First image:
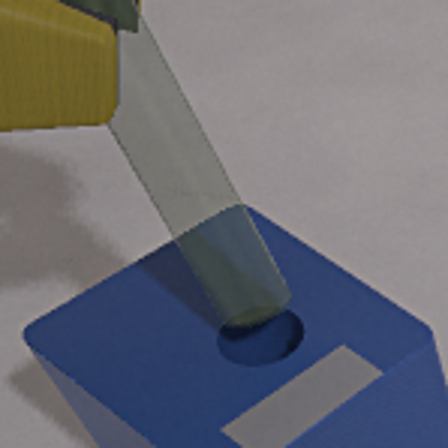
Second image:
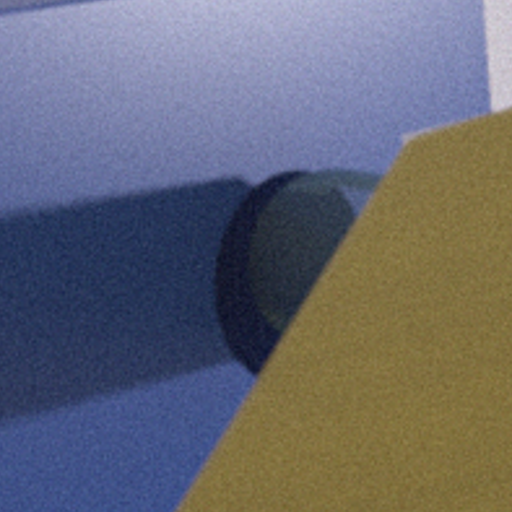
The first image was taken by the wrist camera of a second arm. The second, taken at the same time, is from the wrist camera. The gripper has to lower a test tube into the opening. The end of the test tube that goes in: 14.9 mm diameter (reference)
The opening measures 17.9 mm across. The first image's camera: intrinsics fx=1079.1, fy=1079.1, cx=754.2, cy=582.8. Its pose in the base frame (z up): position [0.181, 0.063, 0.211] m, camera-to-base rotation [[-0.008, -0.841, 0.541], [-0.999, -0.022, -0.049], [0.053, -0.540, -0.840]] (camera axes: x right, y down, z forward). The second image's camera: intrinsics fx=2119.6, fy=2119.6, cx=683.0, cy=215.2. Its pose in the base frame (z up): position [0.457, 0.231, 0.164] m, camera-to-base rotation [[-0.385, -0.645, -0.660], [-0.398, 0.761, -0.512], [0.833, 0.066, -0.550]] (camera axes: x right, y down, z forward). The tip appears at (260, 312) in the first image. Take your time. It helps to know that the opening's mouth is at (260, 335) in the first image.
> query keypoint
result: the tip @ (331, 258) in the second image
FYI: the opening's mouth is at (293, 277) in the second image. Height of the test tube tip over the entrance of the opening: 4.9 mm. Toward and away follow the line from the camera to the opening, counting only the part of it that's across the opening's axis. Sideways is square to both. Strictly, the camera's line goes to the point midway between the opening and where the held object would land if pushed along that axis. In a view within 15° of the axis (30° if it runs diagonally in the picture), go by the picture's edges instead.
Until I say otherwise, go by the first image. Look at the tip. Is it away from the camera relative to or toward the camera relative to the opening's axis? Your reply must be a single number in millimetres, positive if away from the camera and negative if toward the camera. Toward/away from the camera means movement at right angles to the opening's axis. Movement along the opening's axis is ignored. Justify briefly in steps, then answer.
The first image: tip at (260, 312), opening at (260, 335)
The second image: tip at (331, 258), opening at (293, 277)
Let g be the gap along the axis, d the offset away from the first image's camera, and s the offset to the right in the first image
s ≈ 1.8 mm
In the first image it looks 4.4 mm out along the axis: 0.75 g + 0.66 d = 4.4
In the second image it looks 2.9 mm out along the axis: 0.72 g - 0.69 d + 0.07 s = 2.9
Solving: g = 4.9 mm, d = 1.1 mm
Answer: 1.1
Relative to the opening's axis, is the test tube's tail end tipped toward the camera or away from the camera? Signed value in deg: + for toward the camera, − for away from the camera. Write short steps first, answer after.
If it were straight, the test tube would be seen about 50° from end-on
It's seen about 75° from end-on
Its tail end leans 75 - 50 = 25° away from the camera, so its tip points toward the camera
Answer: -25
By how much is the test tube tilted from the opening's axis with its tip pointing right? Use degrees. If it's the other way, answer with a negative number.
5
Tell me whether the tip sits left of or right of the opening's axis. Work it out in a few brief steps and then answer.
Tip at (260, 312), opening at (260, 335)
Gap along the axis ≈ 4.9 mm
Pushed straight in, it lands at (267, 329)
Its miss has a component of 8.7 px right
Scale that way ≈ 4.95 px/mm
Offset = 8.7 / 4.95 = 1.8 mm
Answer: right
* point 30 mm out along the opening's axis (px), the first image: (208, 219)
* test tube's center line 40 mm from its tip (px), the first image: (150, 117)
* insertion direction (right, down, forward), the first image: [-0.05, 0.54, 0.84]
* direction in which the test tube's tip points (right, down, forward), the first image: [0.24, 0.77, 0.60]
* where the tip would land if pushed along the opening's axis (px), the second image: (288, 254)
